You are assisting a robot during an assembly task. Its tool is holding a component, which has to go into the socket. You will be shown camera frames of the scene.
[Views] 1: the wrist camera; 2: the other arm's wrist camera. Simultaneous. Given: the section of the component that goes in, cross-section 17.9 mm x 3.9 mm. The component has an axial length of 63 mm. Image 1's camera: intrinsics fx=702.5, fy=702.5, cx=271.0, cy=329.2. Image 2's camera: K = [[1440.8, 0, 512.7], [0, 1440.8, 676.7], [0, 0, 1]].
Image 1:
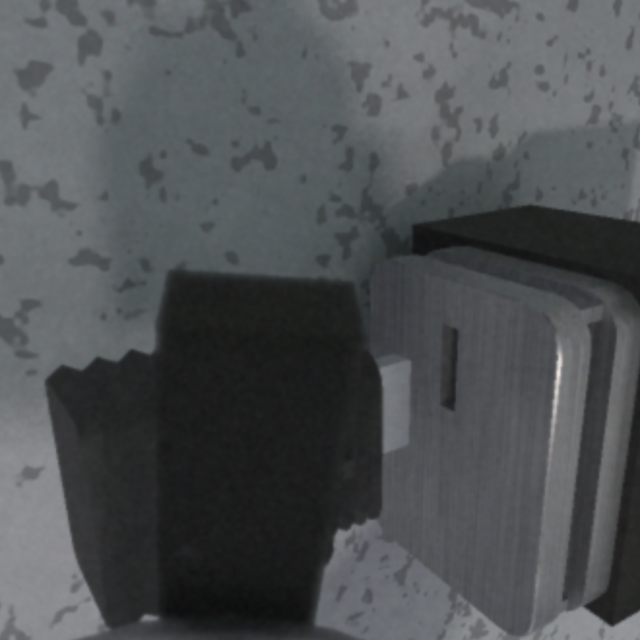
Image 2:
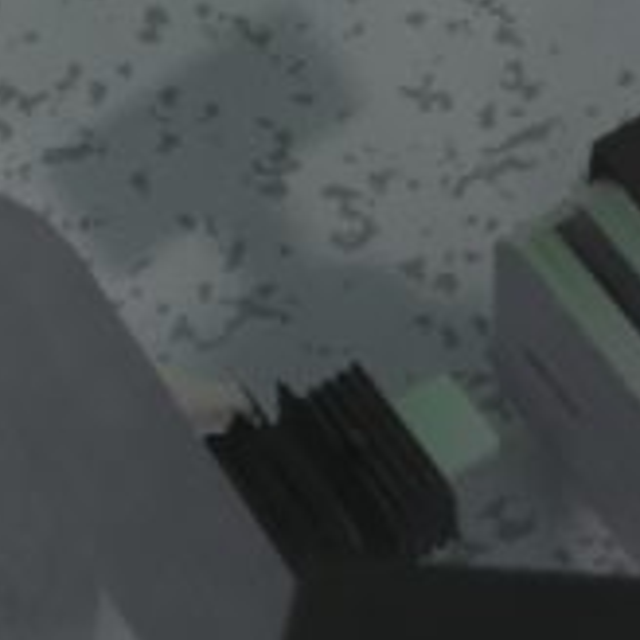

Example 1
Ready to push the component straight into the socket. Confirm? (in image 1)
Not yet. Move the component 3.3 mm up in the image and 5.8 mm away from the camera. Then slide it straight in.
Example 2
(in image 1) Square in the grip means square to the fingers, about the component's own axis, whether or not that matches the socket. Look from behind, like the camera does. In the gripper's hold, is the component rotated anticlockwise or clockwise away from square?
It's rotated anticlockwise by 15 degrees.
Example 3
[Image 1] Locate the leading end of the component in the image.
[403, 399]
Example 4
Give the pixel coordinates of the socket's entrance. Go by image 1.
[448, 368]
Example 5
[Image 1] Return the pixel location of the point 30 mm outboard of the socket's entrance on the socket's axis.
[329, 402]
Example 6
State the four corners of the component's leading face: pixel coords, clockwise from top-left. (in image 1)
[398, 355], [410, 361], [409, 442], [397, 434]
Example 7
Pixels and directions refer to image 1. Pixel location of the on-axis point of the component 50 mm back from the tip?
[158, 476]
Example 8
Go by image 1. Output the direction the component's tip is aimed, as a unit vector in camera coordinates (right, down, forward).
[0.87, -0.20, 0.44]
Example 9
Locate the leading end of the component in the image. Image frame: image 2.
[473, 411]
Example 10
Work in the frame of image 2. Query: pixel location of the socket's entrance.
[550, 382]
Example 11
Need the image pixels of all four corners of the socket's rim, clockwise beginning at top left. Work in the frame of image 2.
[522, 339], [580, 412], [579, 424], [521, 352]
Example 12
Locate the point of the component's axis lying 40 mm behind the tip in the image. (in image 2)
[288, 526]
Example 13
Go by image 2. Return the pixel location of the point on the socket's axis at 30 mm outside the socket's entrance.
[418, 463]
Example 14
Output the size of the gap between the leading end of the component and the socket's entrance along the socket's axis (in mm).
17.4 mm
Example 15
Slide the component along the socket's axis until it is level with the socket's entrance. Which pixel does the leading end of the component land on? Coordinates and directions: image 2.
[551, 363]
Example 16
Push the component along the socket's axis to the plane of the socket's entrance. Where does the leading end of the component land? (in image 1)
[471, 378]
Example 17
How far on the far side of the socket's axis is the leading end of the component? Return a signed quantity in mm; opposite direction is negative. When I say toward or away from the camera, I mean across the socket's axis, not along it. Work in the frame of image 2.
-6.0
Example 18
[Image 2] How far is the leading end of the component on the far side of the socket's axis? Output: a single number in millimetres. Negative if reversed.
-6.0
